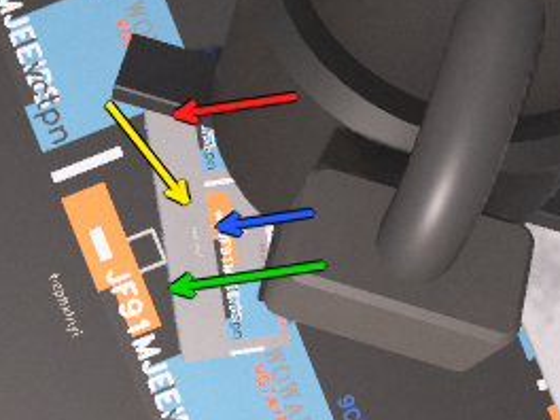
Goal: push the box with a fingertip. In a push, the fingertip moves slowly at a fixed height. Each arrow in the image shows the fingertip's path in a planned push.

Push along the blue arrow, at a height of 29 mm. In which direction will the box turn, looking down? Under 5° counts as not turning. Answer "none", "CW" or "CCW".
none
